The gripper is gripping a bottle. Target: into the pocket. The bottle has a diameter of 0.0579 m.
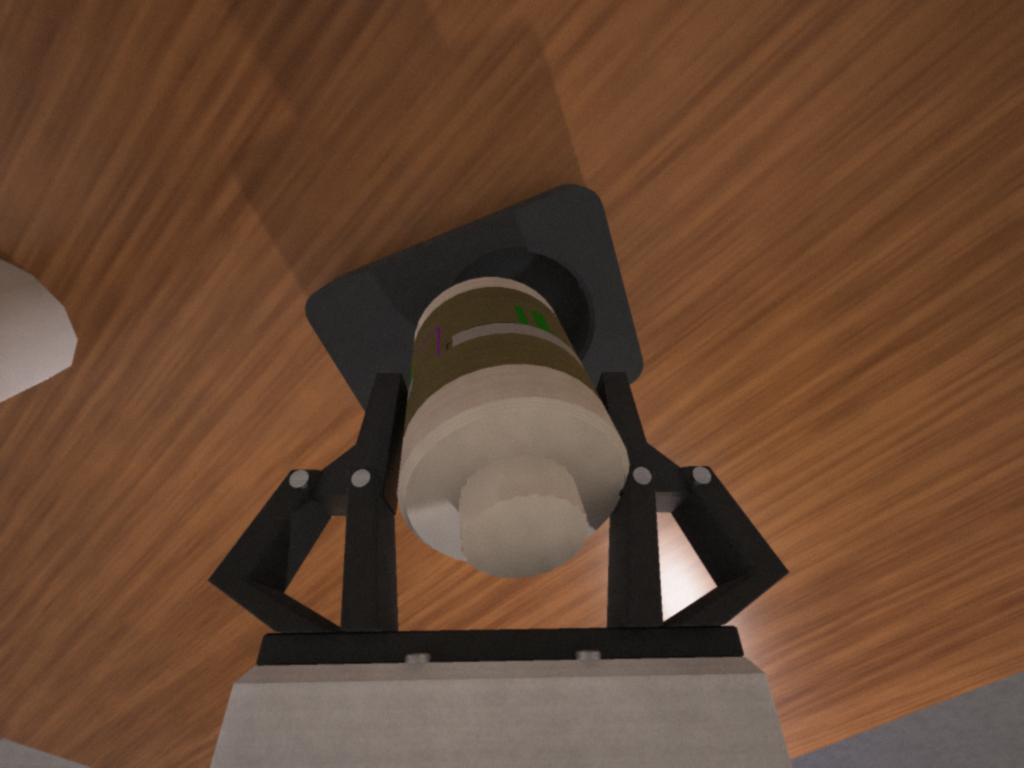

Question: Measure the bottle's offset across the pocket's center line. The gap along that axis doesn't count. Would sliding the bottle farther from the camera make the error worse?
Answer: Yes
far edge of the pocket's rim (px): [518, 389]
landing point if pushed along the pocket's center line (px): [489, 334]
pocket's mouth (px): [518, 326]
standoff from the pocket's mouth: 13.0 mm
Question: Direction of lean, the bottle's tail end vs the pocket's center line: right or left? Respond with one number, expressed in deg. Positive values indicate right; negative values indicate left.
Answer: 6.5
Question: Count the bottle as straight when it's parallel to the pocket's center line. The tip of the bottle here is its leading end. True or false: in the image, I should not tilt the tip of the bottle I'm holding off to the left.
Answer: True
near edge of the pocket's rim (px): [518, 252]
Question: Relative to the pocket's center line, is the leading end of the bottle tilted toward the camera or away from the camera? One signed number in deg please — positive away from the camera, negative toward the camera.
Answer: -6.4
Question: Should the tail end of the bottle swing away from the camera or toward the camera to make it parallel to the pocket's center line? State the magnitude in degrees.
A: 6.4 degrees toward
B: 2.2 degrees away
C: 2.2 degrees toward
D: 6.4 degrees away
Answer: A
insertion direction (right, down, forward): [-0.02, -0.46, 0.89]
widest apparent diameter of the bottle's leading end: 136 px
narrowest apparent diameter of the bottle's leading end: 119 px
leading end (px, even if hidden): [488, 346]
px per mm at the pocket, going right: 2.4
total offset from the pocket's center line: 12.9 mm
